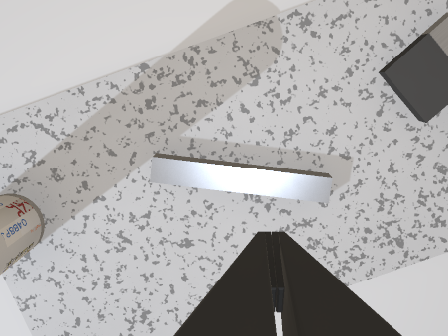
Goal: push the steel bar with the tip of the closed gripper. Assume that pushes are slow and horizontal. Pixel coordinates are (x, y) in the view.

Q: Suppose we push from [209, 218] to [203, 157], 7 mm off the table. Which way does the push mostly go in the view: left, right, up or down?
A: up

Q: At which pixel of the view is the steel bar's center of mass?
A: [241, 177]

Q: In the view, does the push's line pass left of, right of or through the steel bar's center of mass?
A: Left of it

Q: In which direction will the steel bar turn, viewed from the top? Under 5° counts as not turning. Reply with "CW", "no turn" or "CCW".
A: CW
